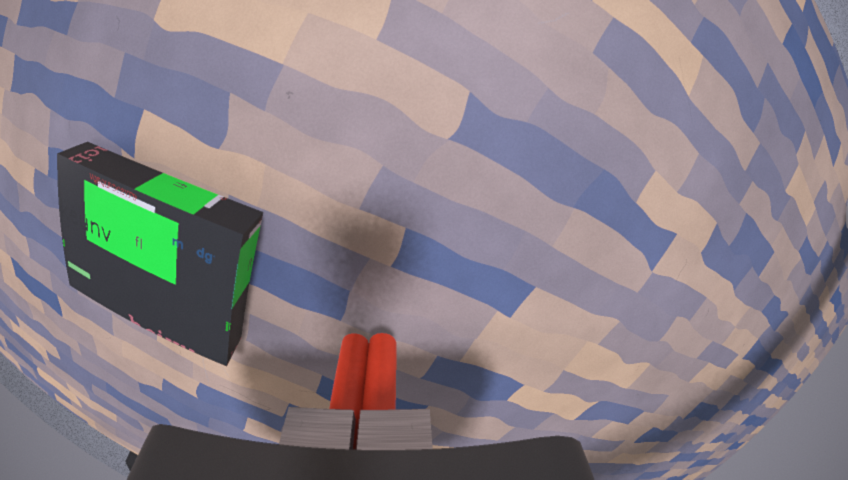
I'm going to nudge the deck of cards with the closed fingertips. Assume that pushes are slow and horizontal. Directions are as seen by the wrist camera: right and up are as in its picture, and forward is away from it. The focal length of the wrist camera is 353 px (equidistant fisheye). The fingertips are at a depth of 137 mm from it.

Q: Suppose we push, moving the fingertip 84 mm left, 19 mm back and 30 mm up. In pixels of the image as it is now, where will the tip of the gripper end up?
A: [166, 268]

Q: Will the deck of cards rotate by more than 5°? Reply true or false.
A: false
